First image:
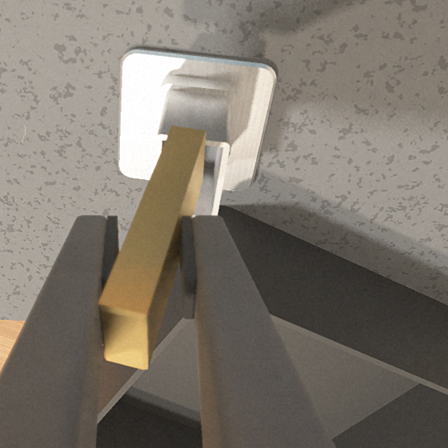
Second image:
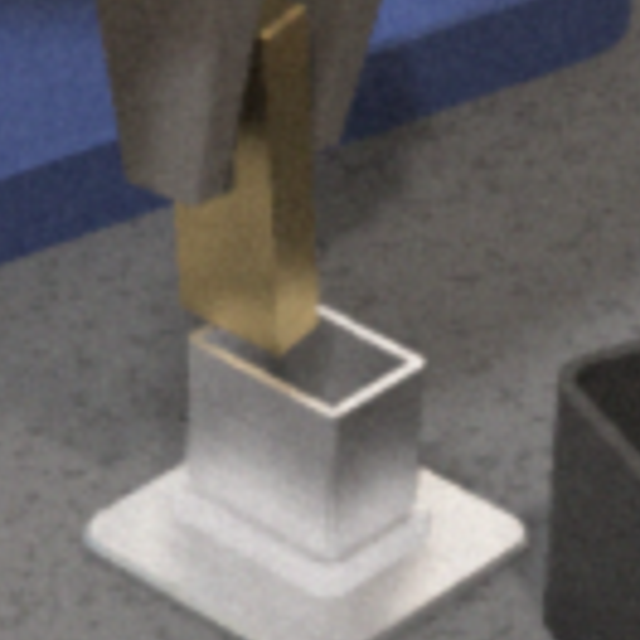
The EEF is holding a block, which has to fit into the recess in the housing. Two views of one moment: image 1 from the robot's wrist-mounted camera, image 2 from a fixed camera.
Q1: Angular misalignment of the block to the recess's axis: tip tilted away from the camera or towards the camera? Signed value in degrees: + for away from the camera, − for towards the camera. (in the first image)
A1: -3
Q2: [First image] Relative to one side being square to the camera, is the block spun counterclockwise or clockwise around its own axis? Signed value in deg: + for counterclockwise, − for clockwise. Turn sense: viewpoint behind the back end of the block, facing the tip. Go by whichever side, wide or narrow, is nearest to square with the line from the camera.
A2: 13
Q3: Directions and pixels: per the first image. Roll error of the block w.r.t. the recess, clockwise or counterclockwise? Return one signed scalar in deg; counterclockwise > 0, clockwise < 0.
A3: 4
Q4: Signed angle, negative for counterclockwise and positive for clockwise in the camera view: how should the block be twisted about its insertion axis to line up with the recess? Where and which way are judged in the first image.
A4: 4°
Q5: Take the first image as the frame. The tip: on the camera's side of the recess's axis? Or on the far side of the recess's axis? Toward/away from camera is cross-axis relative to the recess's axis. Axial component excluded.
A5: camera's side
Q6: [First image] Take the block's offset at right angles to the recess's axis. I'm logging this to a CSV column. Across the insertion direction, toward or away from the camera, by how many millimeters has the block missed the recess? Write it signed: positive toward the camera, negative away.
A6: 10.1
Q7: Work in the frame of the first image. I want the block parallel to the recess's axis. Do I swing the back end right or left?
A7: right
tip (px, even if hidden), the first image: (188, 153)
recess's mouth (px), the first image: (187, 180)
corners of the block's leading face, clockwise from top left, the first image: (175, 126), (203, 130), (200, 179), (173, 174)
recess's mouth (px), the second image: (305, 349)
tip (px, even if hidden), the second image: (249, 318)
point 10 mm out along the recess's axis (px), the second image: (306, 290)
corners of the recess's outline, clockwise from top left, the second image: (199, 338), (279, 292), (411, 361), (332, 409)
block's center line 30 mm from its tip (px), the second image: (241, 155)
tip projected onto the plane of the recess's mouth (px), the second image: (249, 324)
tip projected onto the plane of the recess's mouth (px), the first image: (188, 151)
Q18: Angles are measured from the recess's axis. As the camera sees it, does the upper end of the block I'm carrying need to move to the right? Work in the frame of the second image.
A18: Yes
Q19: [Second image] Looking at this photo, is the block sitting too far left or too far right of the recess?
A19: It's sitting too far left.
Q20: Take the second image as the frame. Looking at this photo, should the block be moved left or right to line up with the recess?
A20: It should be moved right.
